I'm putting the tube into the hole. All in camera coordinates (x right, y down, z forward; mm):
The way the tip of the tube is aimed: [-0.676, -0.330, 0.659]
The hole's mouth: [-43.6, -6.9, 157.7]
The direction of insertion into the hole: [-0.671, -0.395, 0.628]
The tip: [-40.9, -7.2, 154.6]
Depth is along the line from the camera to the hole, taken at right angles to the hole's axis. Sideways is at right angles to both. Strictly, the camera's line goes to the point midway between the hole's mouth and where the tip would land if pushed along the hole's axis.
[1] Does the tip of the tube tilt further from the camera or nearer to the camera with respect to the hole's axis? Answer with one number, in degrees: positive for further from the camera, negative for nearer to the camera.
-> 3
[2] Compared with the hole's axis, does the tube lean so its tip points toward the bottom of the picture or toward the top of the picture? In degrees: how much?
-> Down, 3°
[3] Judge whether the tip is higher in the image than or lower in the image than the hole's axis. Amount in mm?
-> Higher, 1.4 mm
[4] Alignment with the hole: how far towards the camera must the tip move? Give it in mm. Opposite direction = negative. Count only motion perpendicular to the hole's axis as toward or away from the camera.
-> -1.3
